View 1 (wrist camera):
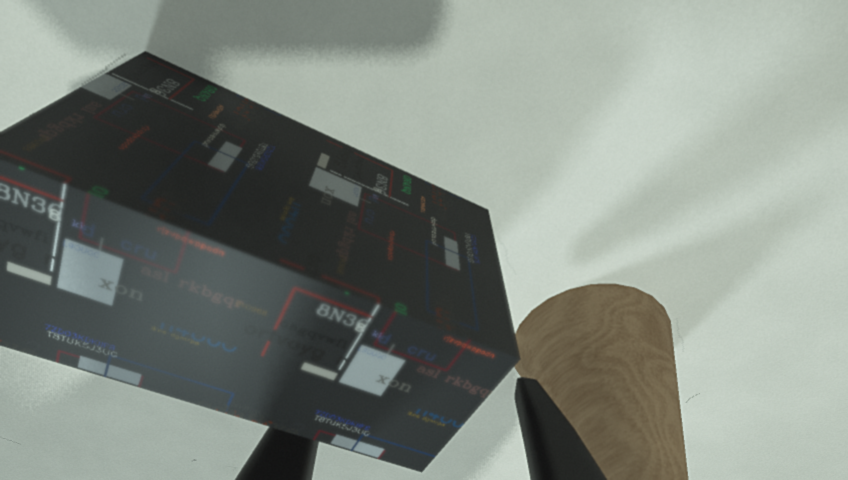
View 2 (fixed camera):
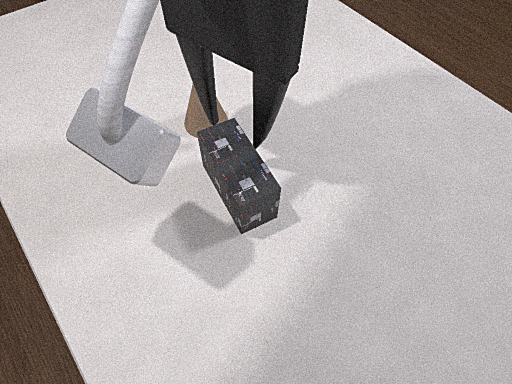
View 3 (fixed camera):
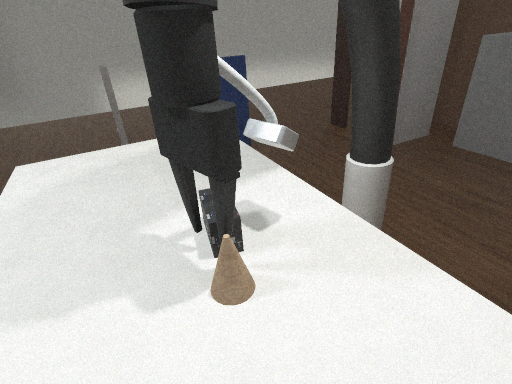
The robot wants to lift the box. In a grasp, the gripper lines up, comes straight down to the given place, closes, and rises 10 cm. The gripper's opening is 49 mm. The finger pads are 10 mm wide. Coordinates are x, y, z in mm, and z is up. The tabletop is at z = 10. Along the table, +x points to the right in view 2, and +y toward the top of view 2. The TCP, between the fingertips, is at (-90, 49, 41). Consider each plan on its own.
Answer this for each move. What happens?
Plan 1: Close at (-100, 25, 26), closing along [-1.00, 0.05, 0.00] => A finger hits the box on the way in.
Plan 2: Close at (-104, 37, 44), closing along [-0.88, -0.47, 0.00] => It's held firmly, and lifts cleanly.
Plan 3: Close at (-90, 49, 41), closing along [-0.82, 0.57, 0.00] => It slips out as the fingers close.
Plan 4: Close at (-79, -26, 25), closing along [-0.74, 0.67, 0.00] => A finger hits the box on the way in.
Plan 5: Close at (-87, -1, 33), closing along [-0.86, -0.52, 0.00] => It's held firmly, and lifts cleanly.
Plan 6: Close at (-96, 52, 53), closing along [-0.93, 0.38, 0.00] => A finger catches its edge, and pushes it aside.
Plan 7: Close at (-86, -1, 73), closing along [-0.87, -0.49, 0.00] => The fingers miss it, and close on air.
